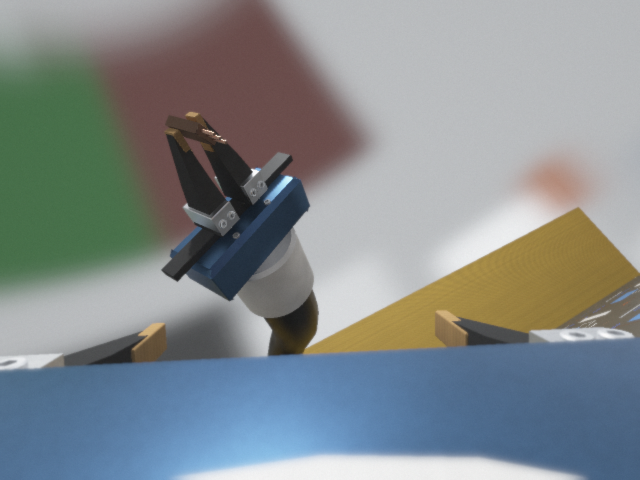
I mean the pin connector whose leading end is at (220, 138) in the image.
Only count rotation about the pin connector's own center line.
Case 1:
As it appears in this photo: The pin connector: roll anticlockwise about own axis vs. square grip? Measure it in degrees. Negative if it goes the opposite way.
28.6
